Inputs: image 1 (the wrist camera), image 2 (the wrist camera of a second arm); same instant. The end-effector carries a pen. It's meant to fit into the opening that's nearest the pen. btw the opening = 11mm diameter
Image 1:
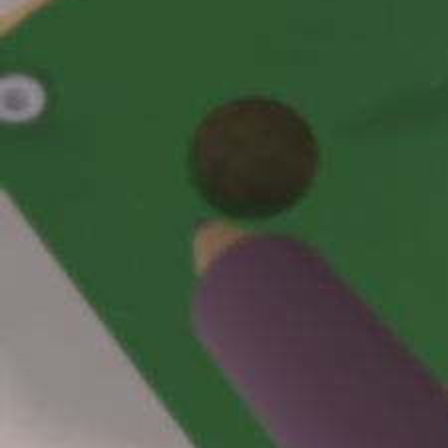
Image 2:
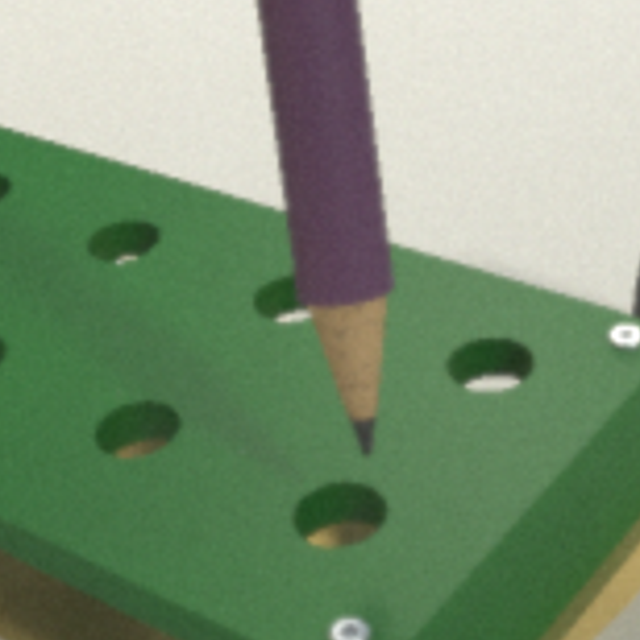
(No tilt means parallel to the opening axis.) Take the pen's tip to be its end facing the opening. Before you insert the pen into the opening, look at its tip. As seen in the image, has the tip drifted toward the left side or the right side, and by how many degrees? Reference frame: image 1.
The left side, 18 degrees
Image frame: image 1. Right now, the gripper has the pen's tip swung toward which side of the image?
Left
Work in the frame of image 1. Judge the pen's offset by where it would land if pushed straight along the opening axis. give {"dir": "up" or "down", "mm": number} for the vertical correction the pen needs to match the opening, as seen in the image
{"dir": "up", "mm": 3.2}
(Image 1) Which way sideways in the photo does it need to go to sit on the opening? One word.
right
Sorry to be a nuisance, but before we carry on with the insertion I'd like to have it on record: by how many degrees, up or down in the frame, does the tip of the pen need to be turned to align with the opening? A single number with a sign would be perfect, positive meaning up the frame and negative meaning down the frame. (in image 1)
-6°
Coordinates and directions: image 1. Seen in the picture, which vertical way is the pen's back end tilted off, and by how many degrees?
Down, 6°
